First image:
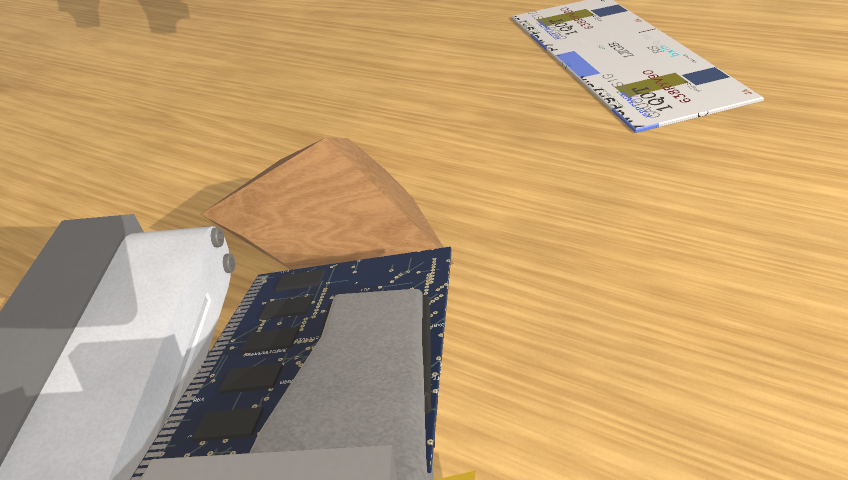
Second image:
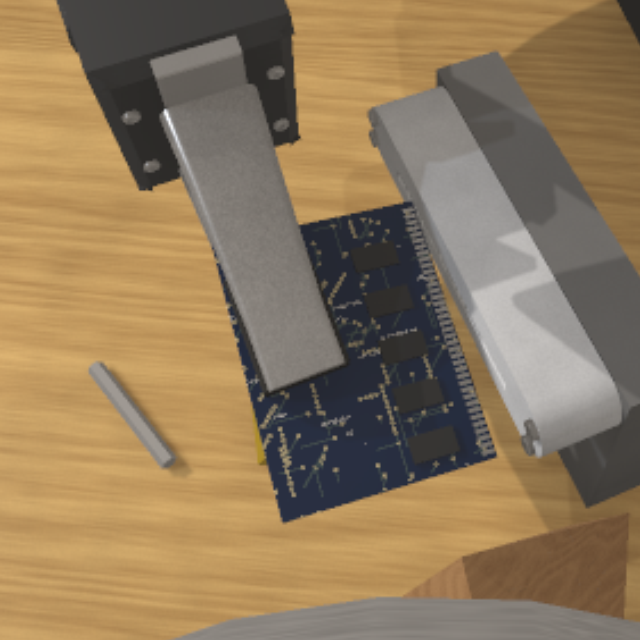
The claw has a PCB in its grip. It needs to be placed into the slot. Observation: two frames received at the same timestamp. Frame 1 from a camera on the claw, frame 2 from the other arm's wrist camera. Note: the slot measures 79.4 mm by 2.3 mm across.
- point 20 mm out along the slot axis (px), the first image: (250, 418)
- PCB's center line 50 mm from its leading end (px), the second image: (282, 367)
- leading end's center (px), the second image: (452, 323)
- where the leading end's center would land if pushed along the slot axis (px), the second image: (470, 316)
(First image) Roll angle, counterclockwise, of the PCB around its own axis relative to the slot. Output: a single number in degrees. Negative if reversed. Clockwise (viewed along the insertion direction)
-14.1
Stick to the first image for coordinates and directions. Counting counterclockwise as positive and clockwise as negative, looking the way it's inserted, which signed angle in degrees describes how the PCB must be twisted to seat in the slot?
14.1°
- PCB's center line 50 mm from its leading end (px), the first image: (400, 336)
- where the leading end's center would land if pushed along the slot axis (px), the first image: (184, 362)
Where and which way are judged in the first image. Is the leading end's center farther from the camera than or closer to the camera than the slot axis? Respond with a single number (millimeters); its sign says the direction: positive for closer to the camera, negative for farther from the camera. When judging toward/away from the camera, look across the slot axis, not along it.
-9
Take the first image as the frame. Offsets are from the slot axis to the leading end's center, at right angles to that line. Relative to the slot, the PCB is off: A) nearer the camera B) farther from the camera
B
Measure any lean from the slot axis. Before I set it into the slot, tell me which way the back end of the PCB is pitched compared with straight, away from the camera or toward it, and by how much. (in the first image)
Toward the camera by 7.6°
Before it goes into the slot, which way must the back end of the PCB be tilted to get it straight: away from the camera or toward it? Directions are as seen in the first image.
The back end must be tilted 7.6° away from the camera.
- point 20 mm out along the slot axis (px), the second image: (385, 295)
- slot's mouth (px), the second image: (447, 272)
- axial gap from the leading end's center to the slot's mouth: 6 mm
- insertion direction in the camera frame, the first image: [-0.99, 0.09, 0.05]
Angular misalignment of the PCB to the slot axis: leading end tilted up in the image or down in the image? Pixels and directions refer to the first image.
down
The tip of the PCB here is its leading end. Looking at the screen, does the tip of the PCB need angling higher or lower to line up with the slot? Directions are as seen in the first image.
Higher
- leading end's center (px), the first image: (206, 360)
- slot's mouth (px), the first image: (165, 424)
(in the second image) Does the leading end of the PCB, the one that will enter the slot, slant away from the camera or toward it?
away
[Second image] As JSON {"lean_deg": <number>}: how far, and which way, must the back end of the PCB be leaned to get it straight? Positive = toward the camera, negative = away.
{"lean_deg": -5.2}
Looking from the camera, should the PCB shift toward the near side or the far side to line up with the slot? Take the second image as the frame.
Far side
